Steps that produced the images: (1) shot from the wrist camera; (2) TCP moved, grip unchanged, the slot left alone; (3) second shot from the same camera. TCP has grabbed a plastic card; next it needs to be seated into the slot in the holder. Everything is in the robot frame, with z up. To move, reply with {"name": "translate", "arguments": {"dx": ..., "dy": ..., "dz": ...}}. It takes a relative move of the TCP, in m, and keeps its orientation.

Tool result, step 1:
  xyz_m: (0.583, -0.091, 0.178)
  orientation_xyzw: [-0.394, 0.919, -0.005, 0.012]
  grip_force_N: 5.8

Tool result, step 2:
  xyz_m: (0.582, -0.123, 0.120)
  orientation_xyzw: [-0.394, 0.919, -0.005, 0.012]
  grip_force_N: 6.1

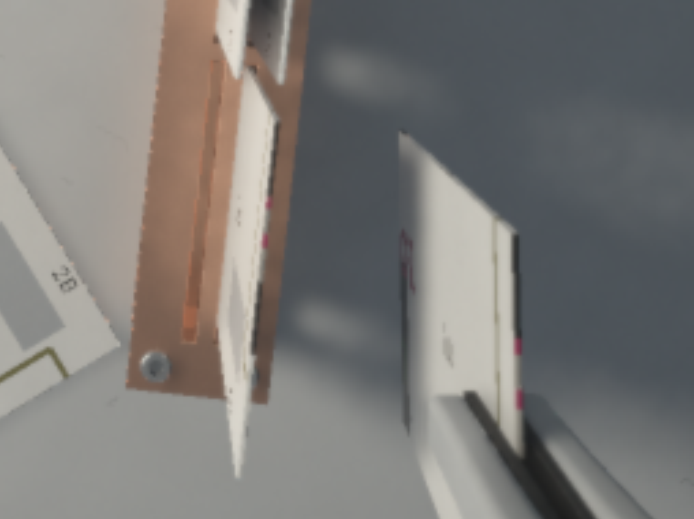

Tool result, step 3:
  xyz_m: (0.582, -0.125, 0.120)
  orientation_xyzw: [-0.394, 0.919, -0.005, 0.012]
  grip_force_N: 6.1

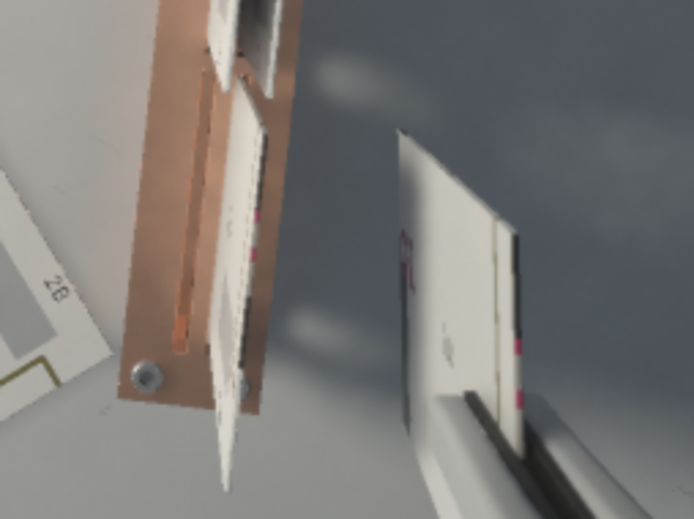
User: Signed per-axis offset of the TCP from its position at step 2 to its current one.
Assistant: (0.000, -0.002, 0.000)
